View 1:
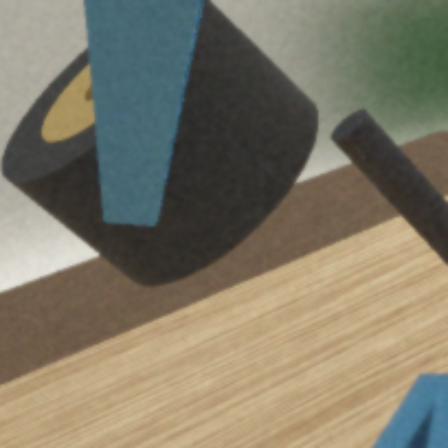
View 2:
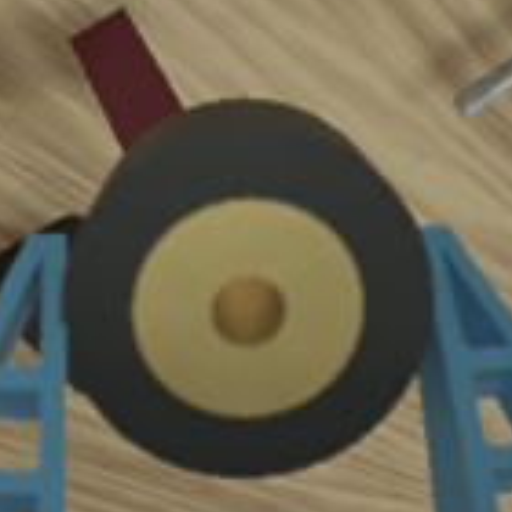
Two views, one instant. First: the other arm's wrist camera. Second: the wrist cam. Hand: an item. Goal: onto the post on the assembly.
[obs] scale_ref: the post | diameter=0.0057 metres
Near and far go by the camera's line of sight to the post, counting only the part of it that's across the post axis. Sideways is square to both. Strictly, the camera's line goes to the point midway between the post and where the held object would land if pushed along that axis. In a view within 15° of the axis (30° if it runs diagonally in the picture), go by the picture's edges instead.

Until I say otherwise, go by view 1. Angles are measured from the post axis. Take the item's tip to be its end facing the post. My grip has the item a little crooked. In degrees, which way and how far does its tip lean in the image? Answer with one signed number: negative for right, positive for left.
-2.8°

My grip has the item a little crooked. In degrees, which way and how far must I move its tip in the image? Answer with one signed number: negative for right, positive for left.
2.8°

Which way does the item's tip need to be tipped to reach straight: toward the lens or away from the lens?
Toward the lens, by 5.6°.

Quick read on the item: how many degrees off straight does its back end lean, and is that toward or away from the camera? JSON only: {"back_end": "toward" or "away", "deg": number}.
{"back_end": "toward", "deg": 5.6}

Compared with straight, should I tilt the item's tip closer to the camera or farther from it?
Closer to the camera.

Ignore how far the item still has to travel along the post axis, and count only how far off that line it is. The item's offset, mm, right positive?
-16.3 mm

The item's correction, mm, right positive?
16.3 mm
